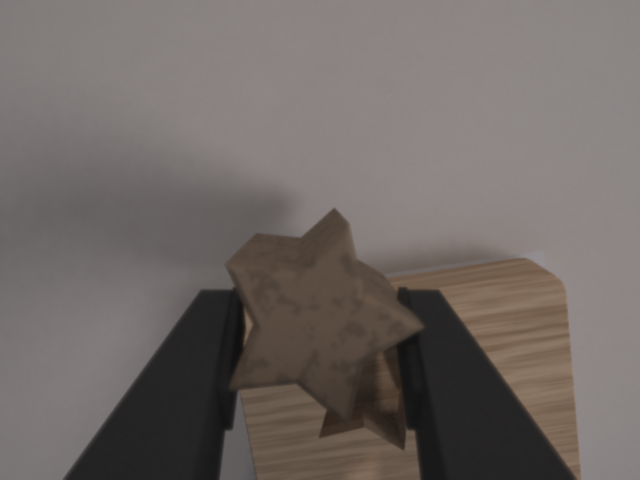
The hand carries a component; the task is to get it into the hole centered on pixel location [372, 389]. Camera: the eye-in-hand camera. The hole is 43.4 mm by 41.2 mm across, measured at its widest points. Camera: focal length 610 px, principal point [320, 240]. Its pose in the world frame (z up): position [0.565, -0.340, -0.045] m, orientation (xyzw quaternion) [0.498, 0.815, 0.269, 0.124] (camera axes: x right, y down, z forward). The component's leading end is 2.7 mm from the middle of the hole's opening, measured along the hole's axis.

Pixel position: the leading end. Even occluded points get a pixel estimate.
[312, 273]
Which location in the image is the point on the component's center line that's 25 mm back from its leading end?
[313, 288]
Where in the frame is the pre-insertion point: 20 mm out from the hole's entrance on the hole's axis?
[378, 421]
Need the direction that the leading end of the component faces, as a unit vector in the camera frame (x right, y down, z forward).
[-0.02, -0.10, 1.00]
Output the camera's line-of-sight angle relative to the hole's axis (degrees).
25
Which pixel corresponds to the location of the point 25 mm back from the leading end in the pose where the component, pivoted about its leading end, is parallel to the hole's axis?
[312, 297]
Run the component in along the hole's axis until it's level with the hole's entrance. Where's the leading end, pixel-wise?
[312, 270]
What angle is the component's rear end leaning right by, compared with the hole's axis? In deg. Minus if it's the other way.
1
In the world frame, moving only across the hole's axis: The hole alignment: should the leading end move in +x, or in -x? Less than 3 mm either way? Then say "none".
+x
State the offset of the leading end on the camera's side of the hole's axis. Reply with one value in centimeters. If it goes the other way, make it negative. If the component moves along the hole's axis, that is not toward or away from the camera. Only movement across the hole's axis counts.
3.9
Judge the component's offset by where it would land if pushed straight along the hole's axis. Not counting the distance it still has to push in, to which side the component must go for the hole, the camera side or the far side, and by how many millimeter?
To the far side, 39 mm.
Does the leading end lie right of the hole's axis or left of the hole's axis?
left
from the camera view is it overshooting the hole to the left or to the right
to the left
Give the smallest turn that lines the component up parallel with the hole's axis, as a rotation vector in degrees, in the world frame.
[-2, 5, 1]
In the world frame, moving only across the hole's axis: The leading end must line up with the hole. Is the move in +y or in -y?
+y
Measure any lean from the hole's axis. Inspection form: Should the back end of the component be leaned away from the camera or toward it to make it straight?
The back end should be leaned 5° away from the camera.
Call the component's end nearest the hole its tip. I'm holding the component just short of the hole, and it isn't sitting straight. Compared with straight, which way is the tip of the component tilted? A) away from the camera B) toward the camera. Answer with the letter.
A
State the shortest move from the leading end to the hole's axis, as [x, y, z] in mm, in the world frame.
[21.8, 30.7, 15.6]
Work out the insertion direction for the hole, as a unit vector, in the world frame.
[0.32, 0.24, -0.92]
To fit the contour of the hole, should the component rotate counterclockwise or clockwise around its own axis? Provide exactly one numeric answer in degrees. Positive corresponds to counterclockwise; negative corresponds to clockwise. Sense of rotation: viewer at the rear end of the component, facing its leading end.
9
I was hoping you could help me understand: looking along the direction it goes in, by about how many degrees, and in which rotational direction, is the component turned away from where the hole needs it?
9° clockwise
